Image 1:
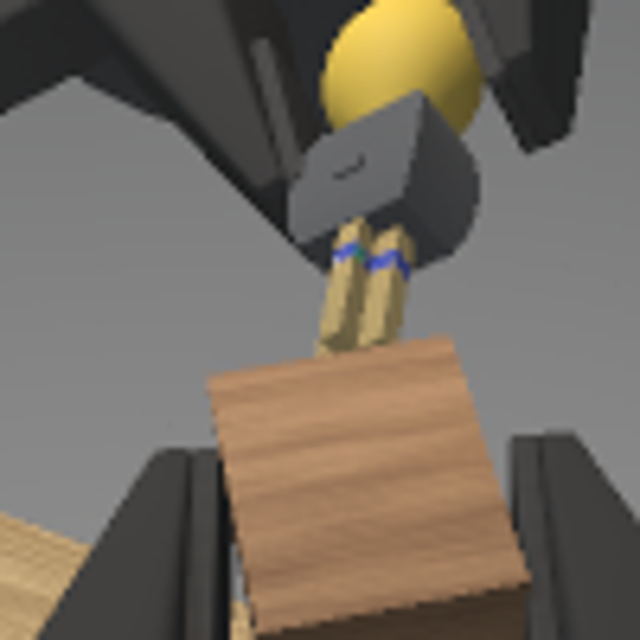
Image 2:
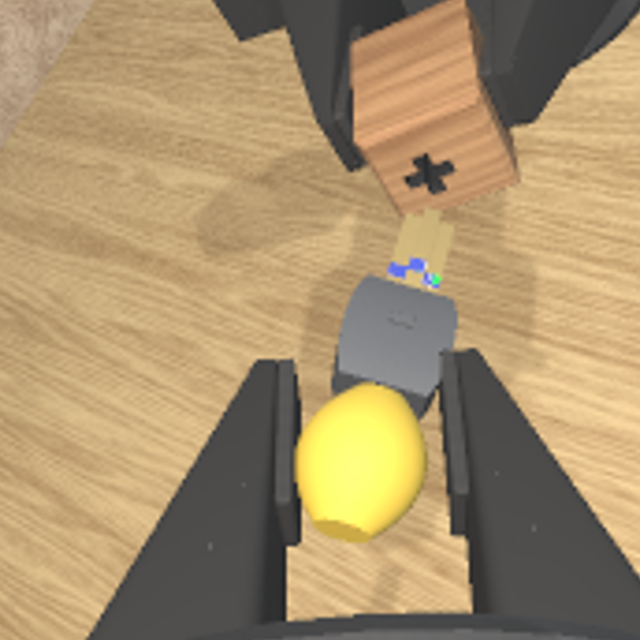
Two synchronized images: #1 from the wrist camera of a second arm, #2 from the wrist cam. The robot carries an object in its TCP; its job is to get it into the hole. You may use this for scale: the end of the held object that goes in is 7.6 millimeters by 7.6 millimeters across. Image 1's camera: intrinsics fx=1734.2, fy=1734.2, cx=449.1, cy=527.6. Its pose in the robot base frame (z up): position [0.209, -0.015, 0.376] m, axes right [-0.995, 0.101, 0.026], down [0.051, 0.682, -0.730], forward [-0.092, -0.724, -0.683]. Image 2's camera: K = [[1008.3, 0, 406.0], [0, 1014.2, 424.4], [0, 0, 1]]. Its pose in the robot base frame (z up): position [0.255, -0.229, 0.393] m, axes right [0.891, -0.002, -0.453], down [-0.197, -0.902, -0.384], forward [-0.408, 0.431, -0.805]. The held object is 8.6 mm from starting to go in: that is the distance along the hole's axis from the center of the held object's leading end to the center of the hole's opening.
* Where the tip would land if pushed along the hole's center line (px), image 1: [374, 432]
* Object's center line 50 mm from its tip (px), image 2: [341, 529]
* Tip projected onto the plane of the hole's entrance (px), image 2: [425, 185]
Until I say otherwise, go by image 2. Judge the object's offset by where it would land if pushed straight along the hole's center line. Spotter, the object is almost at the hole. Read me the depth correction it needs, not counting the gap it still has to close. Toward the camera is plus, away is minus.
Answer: +2.0 mm
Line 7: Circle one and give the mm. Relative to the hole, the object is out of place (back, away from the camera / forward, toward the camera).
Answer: Back, away from the camera, 2.0 mm
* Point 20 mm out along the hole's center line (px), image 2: [439, 268]
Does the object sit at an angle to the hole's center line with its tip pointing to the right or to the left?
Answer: Right
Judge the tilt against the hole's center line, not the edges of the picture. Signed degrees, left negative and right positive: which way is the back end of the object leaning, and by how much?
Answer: -17°
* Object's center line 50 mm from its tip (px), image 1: [414, 25]
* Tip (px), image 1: [354, 360]
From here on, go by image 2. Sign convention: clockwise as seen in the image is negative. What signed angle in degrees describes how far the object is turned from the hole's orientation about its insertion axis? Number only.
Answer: -34
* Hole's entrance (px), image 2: [429, 174]
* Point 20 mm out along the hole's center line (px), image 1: [314, 262]
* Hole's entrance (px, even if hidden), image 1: [357, 422]
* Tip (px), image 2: [429, 224]
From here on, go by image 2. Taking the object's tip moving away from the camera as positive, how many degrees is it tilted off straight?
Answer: -7°
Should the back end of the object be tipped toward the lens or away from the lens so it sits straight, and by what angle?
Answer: Toward the lens, 7°
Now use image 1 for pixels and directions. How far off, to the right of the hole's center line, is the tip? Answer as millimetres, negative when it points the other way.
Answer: 1.2
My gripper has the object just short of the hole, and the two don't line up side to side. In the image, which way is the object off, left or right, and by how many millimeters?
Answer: Right, 1.2 mm
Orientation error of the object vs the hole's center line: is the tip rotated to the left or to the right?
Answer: Left
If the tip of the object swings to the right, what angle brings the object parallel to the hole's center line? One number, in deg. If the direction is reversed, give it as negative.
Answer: 18
